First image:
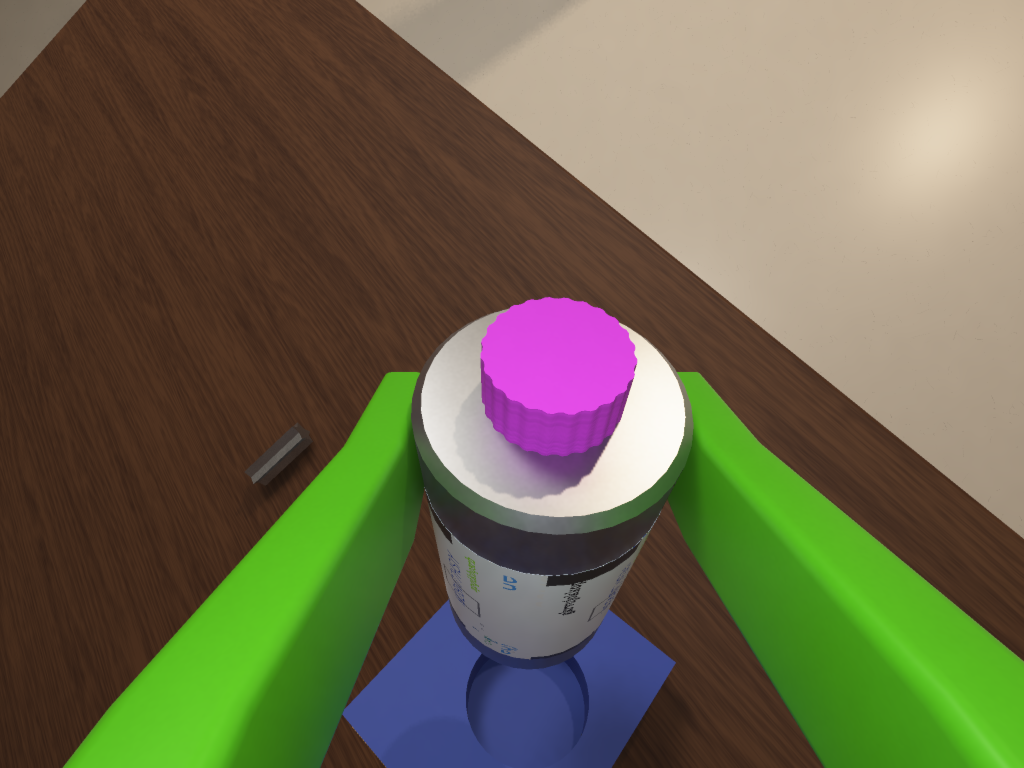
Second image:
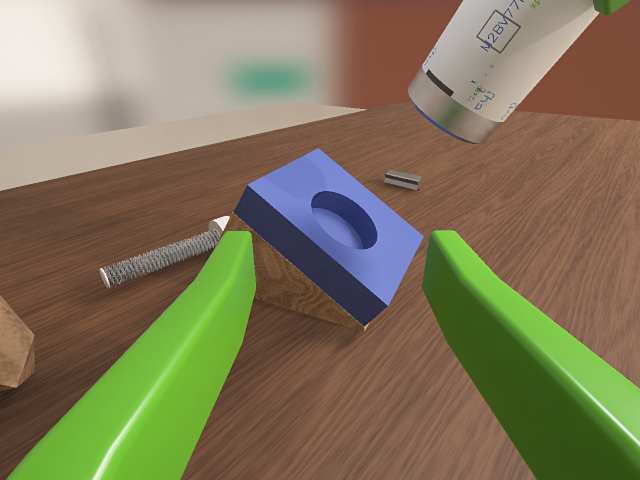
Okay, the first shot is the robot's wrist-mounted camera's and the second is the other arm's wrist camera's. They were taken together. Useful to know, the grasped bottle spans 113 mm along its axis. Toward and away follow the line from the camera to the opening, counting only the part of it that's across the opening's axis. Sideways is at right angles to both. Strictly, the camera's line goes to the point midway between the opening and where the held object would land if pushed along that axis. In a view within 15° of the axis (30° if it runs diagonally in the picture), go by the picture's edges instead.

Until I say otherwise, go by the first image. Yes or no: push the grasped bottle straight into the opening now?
No. Tilt the grasped bottle's rear end 4.5 degrees up in the image, pivoting on its leading end. Shift the grasped bottle 2.3 mm right and 11.9 mm down in the image. Then slide it straight in.
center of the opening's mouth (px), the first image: [527, 695]
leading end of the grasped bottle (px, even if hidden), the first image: [527, 583]
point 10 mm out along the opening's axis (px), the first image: [528, 689]
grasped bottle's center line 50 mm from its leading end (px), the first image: [536, 516]
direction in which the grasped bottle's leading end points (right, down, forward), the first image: [-0.02, 0.62, 0.78]
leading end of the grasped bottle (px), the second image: [445, 116]
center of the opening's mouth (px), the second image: [345, 218]
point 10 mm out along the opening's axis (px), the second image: [353, 208]
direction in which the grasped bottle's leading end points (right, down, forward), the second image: [-0.42, 0.63, 0.65]
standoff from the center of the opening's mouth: 86.7 mm
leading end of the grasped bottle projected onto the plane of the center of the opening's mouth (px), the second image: [358, 220]
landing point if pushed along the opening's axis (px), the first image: [521, 665]
